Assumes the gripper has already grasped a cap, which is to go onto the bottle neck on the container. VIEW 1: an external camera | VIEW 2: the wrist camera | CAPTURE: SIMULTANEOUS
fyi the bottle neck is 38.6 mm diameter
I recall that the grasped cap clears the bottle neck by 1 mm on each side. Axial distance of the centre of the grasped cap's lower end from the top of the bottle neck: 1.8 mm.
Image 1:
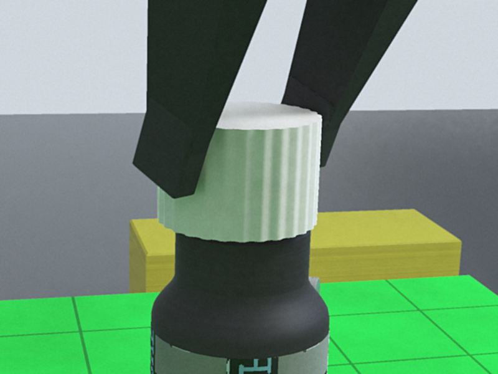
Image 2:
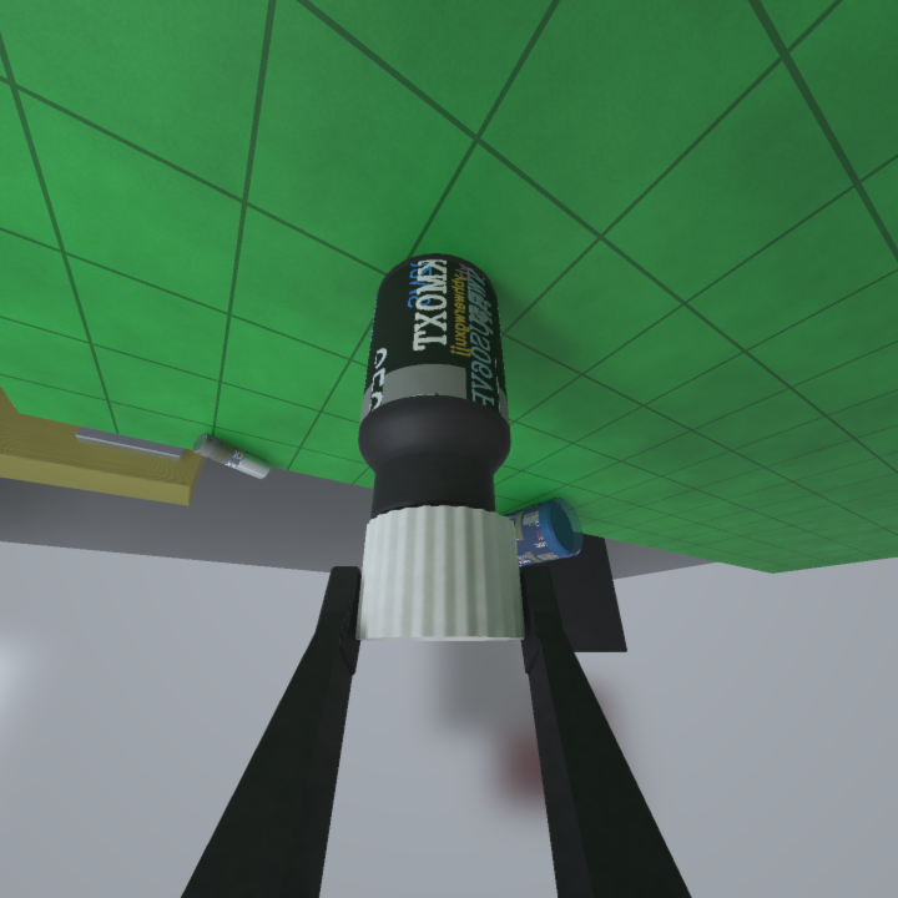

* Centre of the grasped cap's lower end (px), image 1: [236, 218]
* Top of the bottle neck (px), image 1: [243, 223]
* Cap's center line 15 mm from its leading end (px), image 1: [238, 166]
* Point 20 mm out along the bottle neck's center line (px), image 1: [245, 154]
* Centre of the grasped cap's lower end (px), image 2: [441, 530]
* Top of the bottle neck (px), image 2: [433, 524]
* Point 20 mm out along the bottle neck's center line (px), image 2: [432, 593]
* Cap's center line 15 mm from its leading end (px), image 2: [440, 581]
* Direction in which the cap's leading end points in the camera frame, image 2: [0.00, -0.88, 0.48]
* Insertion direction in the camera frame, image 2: [0.00, -0.88, 0.48]
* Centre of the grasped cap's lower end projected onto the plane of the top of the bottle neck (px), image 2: [441, 524]
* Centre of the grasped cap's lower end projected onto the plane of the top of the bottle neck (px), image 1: [236, 224]
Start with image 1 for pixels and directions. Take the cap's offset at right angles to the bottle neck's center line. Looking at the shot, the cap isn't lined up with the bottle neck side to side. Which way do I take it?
Right
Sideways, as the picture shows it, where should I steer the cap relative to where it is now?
Further right
